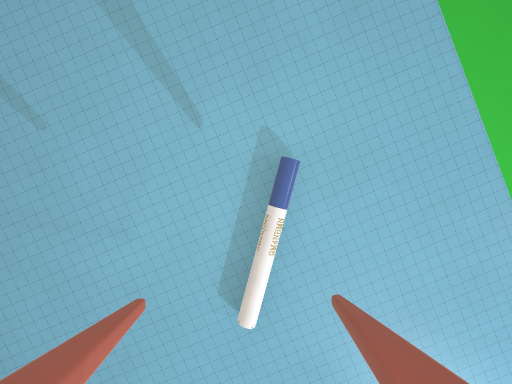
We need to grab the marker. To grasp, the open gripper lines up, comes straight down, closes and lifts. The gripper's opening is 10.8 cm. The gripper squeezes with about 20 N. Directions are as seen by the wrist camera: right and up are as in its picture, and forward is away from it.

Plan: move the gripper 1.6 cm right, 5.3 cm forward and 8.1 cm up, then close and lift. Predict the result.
It's held firmly, and lifts cleanly.

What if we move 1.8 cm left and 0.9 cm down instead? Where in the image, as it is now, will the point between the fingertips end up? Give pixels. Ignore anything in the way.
(208, 318)

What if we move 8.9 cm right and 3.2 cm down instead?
(393, 358)

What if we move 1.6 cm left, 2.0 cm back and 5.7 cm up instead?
(203, 206)
